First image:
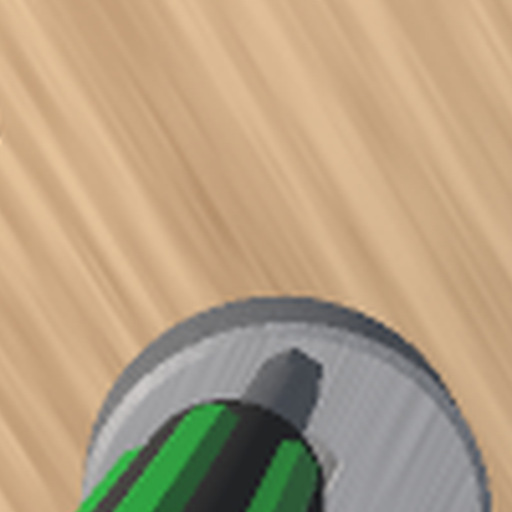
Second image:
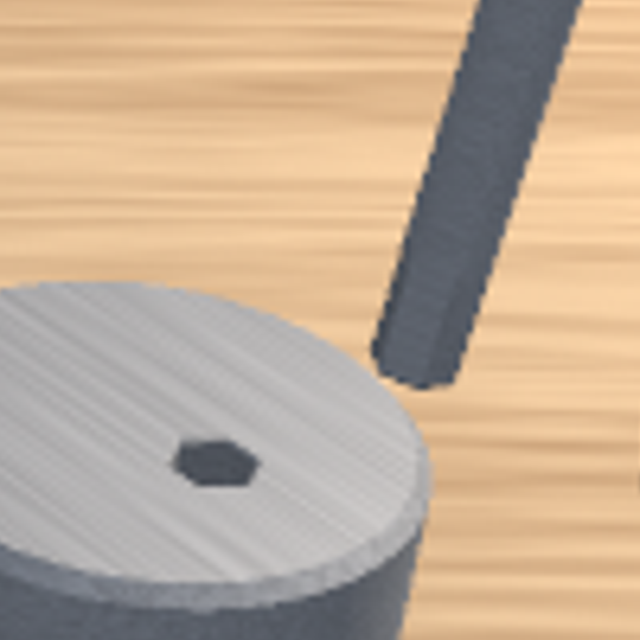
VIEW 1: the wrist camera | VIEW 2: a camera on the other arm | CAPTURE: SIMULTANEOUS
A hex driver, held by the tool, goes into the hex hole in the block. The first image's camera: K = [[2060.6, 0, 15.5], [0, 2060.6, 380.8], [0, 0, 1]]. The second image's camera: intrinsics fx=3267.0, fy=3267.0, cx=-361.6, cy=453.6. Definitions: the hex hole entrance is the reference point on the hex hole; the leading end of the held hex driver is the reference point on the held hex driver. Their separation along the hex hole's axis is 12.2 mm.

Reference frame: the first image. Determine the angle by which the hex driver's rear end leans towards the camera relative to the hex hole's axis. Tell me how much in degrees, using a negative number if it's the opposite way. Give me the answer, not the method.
6

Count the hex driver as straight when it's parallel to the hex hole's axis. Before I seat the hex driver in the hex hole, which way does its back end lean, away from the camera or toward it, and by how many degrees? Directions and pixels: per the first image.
Toward the camera, by 6 degrees.

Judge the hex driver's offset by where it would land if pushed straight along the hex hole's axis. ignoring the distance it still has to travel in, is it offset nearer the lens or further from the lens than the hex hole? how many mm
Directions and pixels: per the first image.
nearer the lens, 14.0 mm

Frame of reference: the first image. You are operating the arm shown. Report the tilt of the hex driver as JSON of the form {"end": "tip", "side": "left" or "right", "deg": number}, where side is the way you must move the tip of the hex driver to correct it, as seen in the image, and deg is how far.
{"end": "tip", "side": "left", "deg": 8}

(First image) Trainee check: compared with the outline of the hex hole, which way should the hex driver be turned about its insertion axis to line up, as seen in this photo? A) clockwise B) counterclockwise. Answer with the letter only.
A

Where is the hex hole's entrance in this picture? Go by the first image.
[306, 467]

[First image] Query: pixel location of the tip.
[292, 378]

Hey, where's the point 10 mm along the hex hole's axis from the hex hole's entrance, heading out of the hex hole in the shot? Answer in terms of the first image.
[312, 492]

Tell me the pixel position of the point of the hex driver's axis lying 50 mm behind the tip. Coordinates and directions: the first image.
[237, 479]

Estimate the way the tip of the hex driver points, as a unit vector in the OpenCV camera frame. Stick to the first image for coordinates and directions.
[0.22, -0.18, 0.96]

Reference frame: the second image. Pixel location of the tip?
[410, 372]

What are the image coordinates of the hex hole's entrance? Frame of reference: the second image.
[213, 461]

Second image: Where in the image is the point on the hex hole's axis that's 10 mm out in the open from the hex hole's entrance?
[231, 359]

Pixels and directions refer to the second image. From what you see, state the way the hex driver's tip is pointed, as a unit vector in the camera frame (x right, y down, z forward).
[-0.18, 0.87, 0.46]

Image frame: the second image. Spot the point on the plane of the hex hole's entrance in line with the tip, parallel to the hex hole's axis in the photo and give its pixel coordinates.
[383, 499]

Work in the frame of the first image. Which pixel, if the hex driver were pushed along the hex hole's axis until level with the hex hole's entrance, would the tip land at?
[286, 353]

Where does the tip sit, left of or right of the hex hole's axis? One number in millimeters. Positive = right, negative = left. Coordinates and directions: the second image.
14.0

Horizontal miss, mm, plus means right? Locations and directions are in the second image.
14.0 mm
